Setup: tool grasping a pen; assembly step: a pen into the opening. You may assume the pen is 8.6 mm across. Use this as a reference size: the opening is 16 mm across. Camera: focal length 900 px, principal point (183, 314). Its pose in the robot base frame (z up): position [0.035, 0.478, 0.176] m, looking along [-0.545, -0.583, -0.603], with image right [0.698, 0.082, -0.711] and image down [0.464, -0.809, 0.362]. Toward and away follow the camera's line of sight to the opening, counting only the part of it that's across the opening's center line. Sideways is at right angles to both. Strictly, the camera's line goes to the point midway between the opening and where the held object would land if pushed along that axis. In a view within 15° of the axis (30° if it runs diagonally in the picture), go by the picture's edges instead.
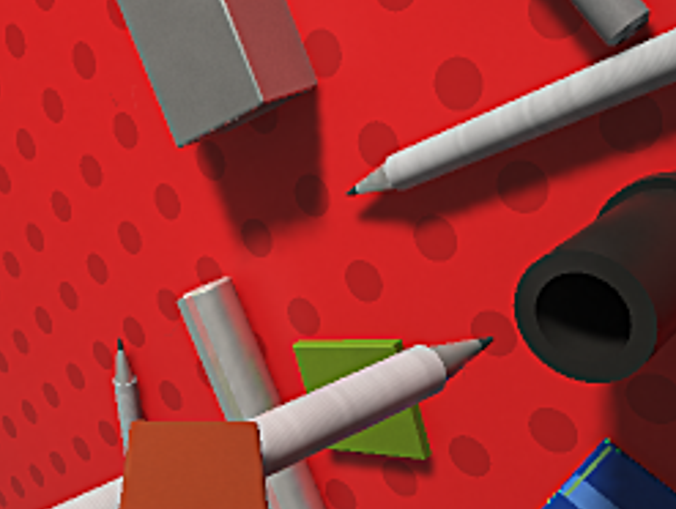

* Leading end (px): (491, 338)
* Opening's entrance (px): (581, 317)
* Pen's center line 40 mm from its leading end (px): (316, 421)
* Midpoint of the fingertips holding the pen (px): (193, 474)
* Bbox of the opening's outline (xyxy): [535, 272, 631, 362]
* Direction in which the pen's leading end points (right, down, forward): [0.83, -0.30, 0.48]
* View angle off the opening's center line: 33°
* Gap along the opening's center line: 6 mm
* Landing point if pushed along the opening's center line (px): (509, 325)
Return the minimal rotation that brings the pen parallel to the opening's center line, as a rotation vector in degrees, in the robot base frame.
[-2, 10, 0]
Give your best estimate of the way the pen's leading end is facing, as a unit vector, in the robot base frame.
[0.18, 0.03, -0.98]
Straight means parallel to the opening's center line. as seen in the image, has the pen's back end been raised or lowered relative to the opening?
it's been raised.
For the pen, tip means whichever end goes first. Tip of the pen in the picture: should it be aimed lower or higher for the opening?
higher
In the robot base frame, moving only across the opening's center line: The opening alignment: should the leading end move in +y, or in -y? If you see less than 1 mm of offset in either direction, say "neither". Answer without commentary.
+y
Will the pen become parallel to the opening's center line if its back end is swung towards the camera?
Yes
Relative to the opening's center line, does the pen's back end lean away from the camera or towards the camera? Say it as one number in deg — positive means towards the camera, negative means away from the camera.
-6
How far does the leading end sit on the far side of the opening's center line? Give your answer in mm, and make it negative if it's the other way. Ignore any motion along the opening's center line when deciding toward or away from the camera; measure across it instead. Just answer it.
12
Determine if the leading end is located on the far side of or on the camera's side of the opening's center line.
Far side
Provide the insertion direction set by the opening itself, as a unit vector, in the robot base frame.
[0.00, 0.00, -1.00]
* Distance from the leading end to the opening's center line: 13 mm
